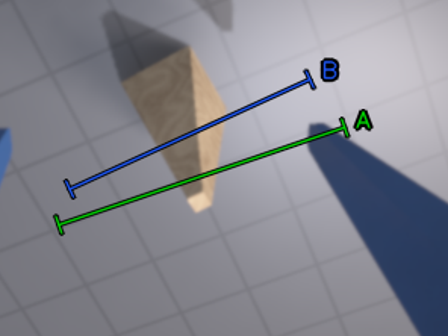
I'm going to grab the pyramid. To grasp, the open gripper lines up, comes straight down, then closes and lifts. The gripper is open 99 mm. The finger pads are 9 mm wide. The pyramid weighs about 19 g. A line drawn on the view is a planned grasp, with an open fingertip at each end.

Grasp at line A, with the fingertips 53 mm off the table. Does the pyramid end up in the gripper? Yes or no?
Yes
